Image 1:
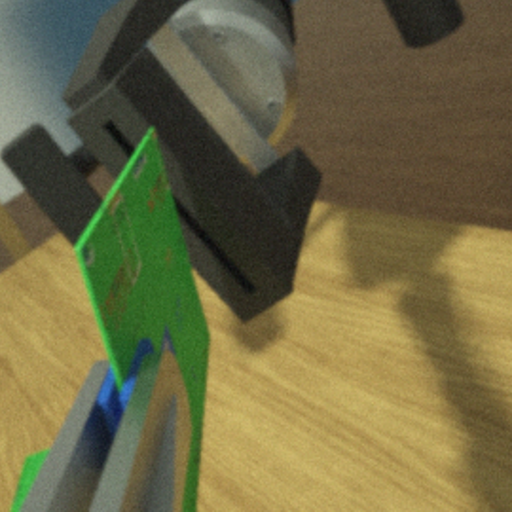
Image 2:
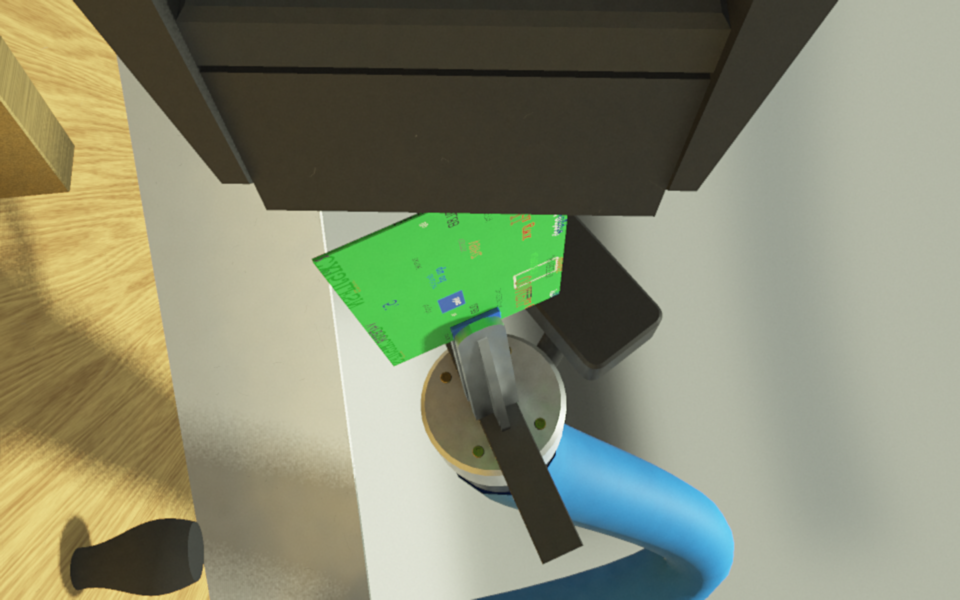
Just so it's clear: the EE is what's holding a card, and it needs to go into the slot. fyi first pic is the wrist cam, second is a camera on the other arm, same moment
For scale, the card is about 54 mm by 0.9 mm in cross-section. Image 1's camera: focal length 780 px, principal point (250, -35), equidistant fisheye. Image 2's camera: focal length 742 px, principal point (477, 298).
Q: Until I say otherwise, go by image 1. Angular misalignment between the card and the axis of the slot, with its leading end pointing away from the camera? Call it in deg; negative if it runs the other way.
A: 8

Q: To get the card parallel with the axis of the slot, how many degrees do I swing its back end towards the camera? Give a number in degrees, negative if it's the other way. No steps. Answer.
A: -8

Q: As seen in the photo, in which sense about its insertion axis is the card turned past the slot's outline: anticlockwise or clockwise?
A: clockwise

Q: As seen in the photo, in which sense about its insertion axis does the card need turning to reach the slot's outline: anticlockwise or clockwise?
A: anticlockwise

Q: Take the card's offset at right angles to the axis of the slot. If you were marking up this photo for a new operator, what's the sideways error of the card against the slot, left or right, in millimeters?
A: Right, 1.7 mm

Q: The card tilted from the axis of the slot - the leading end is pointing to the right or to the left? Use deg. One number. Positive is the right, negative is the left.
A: -1

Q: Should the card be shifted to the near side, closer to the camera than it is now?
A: Yes

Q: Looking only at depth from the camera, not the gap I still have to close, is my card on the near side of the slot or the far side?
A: It's on the far side.
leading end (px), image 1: (181, 236)
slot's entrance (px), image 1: (180, 211)
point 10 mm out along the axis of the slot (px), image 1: (175, 228)
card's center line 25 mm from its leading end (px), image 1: (172, 273)
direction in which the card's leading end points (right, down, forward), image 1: [-0.01, 0.03, 1.00]
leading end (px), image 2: (444, 203)
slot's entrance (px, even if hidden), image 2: (461, 177)
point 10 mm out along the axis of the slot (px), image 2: (462, 206)
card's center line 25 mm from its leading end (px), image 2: (456, 252)
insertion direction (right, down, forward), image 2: [0.00, -0.43, -0.90]
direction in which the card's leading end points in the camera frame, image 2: [-0.07, -0.31, -0.95]
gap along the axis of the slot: 6.1 mm
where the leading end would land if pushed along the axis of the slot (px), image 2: (442, 185)
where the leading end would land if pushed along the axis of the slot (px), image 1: (184, 225)
